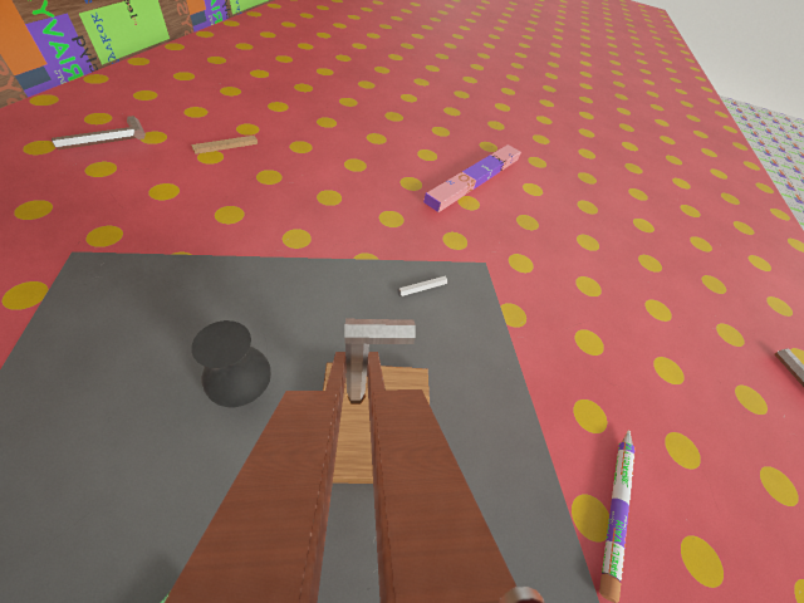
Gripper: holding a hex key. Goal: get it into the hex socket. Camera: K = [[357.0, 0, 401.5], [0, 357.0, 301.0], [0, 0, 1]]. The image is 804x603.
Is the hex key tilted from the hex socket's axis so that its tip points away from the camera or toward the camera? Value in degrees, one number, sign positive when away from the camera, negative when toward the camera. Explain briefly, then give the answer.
If it were straight, the hex key would be seen about 23° from end-on
It's seen about 22° from end-on
Its tail end leans 23 - 22 = 1° toward the camera, so its tip points away from the camera
Answer: 1

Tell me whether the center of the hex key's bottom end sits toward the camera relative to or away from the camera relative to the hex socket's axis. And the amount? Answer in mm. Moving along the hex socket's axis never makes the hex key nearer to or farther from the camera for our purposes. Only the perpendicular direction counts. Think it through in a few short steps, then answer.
Tip at (355, 393), hex socket at (356, 395)
Gap along the axis ≈ 13.9 mm
Pushed straight in, it lands at (354, 403)
Its miss has a component of 7.5 px toward the camera
Scale that way ≈ 1.77 px/mm
Offset = 7.5 / 1.77 = 4.2 mm
Answer: Toward, 4.2 mm

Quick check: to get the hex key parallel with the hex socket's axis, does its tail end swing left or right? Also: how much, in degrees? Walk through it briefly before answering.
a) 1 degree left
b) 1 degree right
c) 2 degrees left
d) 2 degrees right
Tip at (355, 393)
50 mm back along its center line: (357, 345)
If it were straight, that would be at (362, 343)
The difference has a component of 4.4 px left
At about 2.51 px/mm, that's 4.4 / 2.51 = 1.8 mm
Its tail end leans asin(1.8 / 50) = 2° that way, so its tip points right
Answer: d
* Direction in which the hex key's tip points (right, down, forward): [-0.12, 0.59, 0.80]
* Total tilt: 2 degrees
